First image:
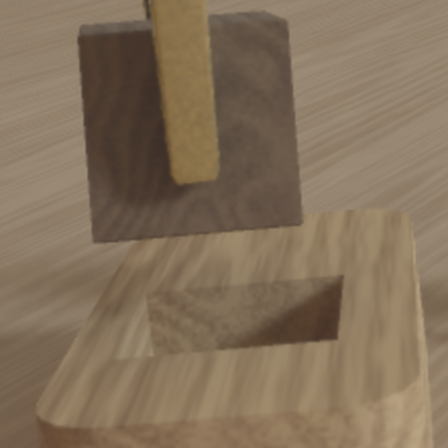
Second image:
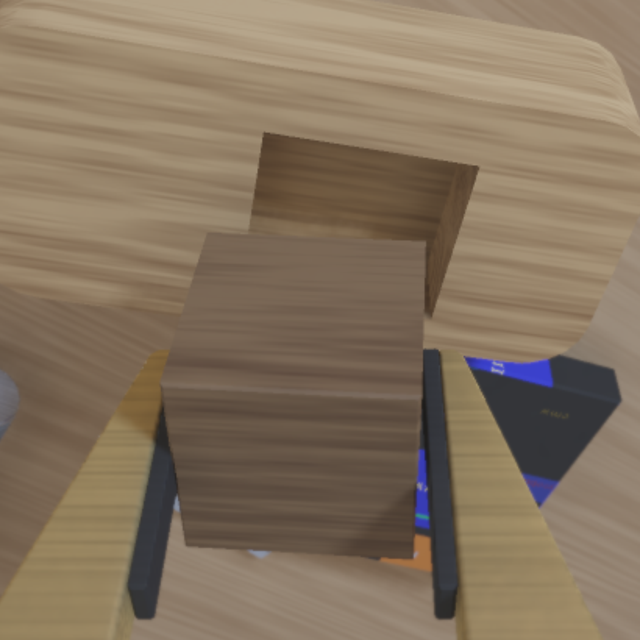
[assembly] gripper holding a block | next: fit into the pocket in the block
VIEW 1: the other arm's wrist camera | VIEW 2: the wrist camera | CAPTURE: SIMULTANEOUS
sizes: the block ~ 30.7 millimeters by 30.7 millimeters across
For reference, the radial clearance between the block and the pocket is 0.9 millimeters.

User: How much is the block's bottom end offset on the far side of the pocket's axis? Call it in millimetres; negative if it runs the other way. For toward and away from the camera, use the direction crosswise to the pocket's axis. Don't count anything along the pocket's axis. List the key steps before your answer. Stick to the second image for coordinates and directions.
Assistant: The second image: leading end at (318, 317), pocket at (353, 232)
The first image: leading end at (192, 217), pocket at (234, 314)
Let g be the gap along the axis, d the offset away from the second image's camera, and s the offset to the right in the second image
s ≈ -4.7 mm
In the second image it looks 12.7 mm out along the axis: 0.64 g + 0.77 d + 0.02 s = 12.7
In the first image it looks 15.3 mm out along the axis: 0.96 g - 0.29 s = 15.3
Solving: g = 14.5 mm, d = 4.5 mm
Final answer: 4.5
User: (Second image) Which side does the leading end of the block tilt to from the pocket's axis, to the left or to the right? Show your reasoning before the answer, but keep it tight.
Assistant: Leading end at (318, 317)
30 mm back along its center line: (294, 477)
If it were straight, that would be at (308, 485)
The difference has a component of 14.3 px to the left
At about 8.0 px/mm, that's 14.3 / 8.0 = 1.8 mm
Its rear end leans asin(1.8 / 30) = 3° that way, so its leading end points to the right
Final answer: right
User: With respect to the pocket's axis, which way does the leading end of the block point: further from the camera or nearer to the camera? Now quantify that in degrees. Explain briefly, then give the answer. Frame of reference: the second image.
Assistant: If it were straight, the block would be seen about 44° from end-on
It's seen about 42° from end-on
Its rear end leans 44 - 42 = 2° nearer to the camera, so its leading end points further from the camera
Final answer: 2 degrees further
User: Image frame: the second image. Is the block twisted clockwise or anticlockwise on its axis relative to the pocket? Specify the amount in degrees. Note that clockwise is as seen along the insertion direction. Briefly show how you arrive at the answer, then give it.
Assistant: Across its leading end, its midline runs from (219, 313) to (419, 322)
Matched to the pocket, that would run from (219, 299) to (416, 335)
So it's rolled about 11° anticlockwise
Final answer: 11 degrees anticlockwise
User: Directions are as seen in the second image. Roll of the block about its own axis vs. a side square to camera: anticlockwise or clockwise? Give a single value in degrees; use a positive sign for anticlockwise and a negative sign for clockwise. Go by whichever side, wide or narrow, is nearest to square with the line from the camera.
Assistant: 8
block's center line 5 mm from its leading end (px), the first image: (190, 185)
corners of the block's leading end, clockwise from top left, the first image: (96, 209), (277, 194), (300, 225), (95, 243)
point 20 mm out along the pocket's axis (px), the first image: (218, 185)
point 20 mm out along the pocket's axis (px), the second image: (351, 322)
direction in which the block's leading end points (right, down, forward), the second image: [0.07, -0.58, 0.81]
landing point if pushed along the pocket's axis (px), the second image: (322, 253)
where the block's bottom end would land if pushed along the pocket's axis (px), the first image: (204, 309)
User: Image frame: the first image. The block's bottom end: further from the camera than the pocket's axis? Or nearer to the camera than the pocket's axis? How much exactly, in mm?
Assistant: 4.8 mm further
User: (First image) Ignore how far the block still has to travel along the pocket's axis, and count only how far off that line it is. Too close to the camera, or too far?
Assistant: Too far.
